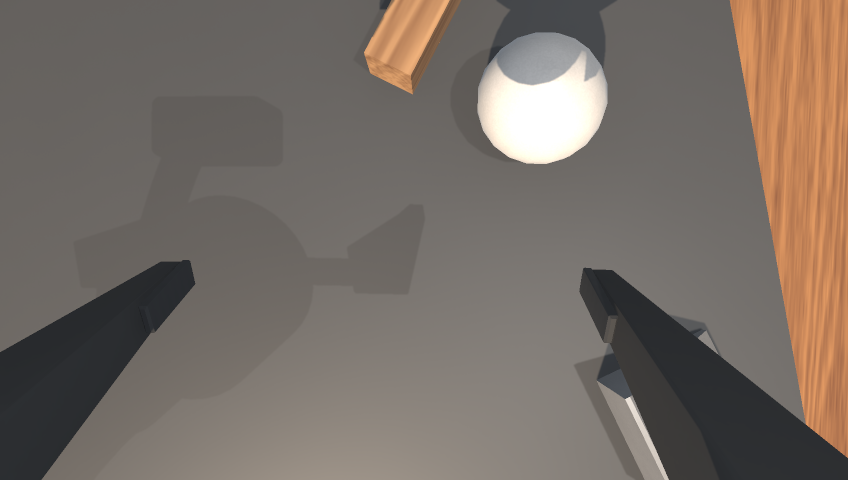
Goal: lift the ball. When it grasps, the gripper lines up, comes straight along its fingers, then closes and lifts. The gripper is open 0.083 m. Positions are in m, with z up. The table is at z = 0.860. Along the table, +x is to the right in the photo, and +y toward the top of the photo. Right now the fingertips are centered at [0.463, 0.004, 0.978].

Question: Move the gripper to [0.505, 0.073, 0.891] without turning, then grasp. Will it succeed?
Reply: Yes

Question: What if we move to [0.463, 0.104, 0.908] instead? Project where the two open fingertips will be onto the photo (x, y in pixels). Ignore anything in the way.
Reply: [292, 2] and [518, 4]

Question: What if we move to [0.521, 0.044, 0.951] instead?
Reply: [455, 125] and [764, 129]

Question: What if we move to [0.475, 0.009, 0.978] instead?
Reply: [246, 248] and [634, 255]

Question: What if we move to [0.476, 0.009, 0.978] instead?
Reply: [251, 252] and [638, 259]

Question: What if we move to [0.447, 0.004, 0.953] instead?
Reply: [176, 271] and [489, 277]

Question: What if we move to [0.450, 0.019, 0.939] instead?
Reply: [211, 223] and [493, 228]

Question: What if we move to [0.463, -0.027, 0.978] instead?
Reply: [189, 422] and [583, 432]
